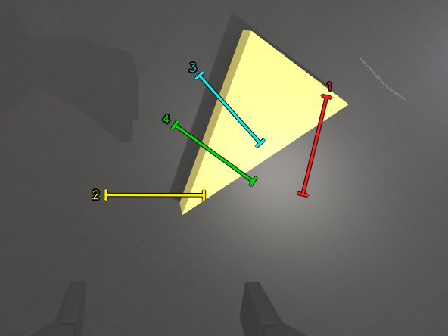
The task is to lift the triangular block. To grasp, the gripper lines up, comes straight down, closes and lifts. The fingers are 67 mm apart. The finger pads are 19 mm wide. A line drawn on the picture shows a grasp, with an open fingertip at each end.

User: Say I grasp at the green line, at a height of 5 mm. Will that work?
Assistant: Yes.
